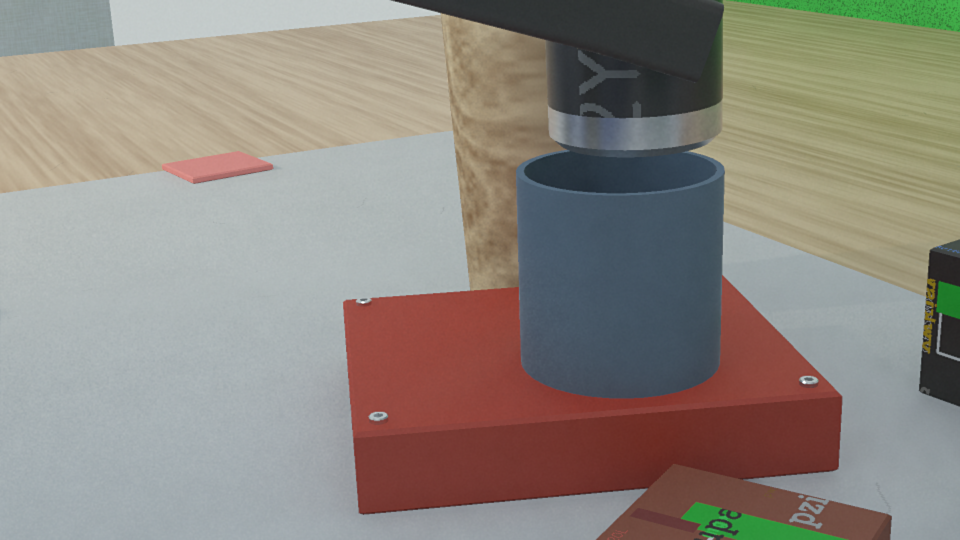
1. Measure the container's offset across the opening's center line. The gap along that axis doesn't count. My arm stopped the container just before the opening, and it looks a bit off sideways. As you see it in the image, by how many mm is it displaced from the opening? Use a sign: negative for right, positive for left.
-3 mm

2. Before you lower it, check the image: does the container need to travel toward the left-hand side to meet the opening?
Yes

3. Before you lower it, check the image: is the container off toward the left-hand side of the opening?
No
